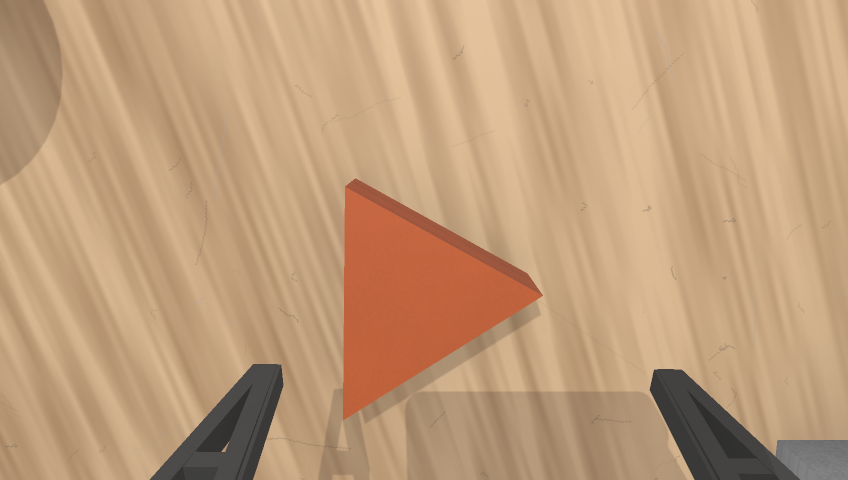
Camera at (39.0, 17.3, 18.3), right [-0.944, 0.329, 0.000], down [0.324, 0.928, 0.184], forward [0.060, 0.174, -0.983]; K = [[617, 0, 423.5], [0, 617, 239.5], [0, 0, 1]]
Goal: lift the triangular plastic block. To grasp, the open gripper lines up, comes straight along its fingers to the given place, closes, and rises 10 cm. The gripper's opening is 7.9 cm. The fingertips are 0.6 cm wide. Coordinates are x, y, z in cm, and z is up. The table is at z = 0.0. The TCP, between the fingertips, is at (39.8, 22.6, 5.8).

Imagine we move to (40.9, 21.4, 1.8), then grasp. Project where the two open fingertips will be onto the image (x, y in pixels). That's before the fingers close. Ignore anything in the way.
(261, 287) and (547, 291)

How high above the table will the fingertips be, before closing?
1.8 cm

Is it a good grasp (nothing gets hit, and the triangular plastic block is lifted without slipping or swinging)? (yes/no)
yes

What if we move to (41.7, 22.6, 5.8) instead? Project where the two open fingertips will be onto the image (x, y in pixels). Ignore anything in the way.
(202, 401) and (568, 406)

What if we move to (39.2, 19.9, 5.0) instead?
(271, 239) and (631, 244)

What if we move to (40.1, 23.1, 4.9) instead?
(286, 378) and (629, 383)
